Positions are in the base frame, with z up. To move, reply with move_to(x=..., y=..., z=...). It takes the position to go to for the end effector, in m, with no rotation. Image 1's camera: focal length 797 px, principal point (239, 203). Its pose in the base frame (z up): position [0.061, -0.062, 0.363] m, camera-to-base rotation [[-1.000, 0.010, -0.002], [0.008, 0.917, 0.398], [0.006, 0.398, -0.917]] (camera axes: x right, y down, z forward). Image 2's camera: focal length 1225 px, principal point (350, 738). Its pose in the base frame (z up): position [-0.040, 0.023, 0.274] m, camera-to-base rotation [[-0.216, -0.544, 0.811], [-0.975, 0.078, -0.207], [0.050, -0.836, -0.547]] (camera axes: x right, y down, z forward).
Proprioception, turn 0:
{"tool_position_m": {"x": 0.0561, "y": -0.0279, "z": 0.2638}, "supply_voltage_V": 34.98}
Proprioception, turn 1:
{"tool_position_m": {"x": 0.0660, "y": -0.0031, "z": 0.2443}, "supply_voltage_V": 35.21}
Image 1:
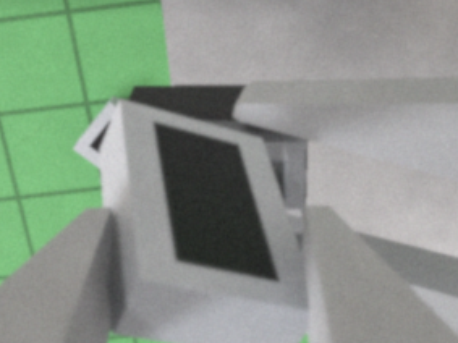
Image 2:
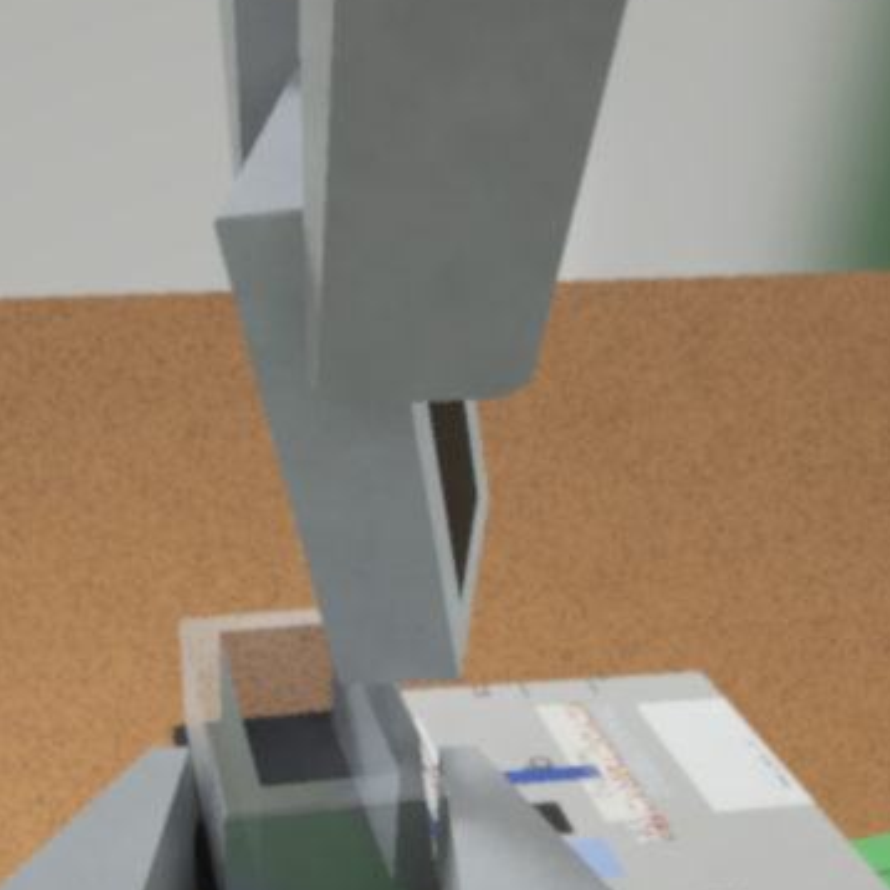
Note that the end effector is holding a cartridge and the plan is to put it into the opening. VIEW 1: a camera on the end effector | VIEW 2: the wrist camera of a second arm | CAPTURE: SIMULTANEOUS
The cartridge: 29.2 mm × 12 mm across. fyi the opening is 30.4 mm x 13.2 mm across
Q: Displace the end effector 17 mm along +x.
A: move_to(x=0.0830, y=-0.0031, z=0.2443)

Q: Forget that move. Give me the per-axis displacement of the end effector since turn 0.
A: {"x": 0.0099, "y": 0.0248, "z": -0.0195}

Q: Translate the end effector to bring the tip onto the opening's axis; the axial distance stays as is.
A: move_to(x=0.0600, y=0.0106, z=0.2440)
